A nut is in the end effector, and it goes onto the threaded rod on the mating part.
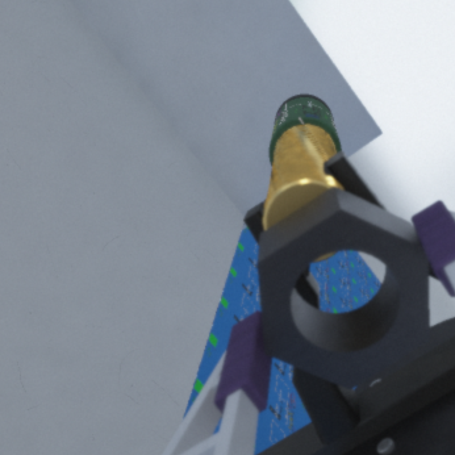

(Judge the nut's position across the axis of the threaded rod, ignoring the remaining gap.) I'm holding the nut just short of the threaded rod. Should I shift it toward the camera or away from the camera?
I should shift it toward the camera.
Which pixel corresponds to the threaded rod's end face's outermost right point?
(349,218)
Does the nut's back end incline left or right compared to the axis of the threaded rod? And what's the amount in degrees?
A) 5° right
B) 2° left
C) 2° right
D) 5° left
C
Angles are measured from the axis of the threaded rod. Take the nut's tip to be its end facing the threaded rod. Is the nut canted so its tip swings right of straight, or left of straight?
Left
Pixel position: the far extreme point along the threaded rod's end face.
(311,261)
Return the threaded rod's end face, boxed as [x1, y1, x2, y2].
[266, 182, 349, 262]
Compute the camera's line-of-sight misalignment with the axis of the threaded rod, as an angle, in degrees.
19°
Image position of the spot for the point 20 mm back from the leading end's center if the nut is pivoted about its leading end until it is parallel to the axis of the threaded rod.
(343,303)
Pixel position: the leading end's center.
(338,268)
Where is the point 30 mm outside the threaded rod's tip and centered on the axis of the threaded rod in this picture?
(309,269)
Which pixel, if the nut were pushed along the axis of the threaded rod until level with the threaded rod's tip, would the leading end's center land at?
(337,262)
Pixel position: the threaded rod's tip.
(308,223)
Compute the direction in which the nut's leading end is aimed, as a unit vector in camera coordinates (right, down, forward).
[-0.07, -0.21, 0.97]
